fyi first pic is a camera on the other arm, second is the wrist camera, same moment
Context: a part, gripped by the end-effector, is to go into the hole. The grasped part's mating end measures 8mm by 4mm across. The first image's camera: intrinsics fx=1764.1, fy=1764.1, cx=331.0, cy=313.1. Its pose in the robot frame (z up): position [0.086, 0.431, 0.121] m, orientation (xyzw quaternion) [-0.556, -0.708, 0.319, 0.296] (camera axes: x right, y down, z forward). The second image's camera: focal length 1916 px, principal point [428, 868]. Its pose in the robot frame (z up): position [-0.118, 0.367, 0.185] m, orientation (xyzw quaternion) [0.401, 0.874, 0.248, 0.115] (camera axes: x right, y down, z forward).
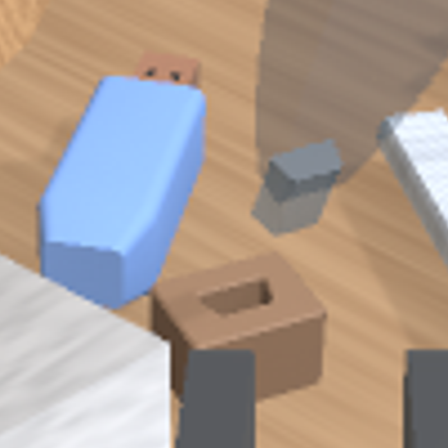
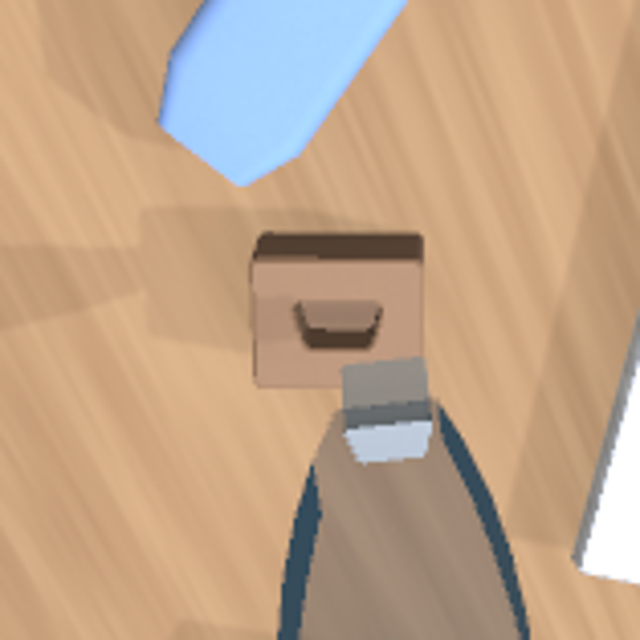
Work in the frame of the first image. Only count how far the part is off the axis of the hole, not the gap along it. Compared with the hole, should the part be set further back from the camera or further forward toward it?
Further forward
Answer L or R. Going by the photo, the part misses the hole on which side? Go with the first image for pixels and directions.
R
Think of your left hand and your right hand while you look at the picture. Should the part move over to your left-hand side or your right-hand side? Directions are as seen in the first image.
It should move over to the left-hand side.
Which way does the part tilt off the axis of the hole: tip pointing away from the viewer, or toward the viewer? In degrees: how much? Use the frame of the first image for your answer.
15° away
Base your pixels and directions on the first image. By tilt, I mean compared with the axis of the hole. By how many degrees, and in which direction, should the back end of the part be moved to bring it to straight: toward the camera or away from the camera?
15°, away from the camera
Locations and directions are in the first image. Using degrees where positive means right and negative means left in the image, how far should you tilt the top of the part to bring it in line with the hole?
-12°
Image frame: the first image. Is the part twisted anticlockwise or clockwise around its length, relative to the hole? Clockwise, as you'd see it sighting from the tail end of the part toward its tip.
anticlockwise
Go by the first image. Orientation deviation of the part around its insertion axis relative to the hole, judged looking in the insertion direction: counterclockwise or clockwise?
counterclockwise
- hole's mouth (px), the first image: [238, 296]
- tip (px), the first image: [287, 217]
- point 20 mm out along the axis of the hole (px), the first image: [243, 151]
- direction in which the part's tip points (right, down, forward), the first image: [-0.27, 0.57, 0.77]
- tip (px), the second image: [385, 377]
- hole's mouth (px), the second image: [337, 326]
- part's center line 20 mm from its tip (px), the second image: [395, 513]
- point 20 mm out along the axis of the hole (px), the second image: [327, 388]
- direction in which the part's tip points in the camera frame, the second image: [-0.06, -0.77, 0.64]
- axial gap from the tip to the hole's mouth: 10.9 mm
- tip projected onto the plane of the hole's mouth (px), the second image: [387, 343]
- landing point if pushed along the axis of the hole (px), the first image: [283, 294]
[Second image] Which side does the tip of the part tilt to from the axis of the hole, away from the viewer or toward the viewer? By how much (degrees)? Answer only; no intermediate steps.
18° toward
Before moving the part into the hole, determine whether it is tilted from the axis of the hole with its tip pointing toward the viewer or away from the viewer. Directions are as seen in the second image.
toward
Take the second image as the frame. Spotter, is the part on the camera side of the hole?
No
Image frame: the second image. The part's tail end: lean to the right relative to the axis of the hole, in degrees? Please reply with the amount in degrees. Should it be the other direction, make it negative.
6
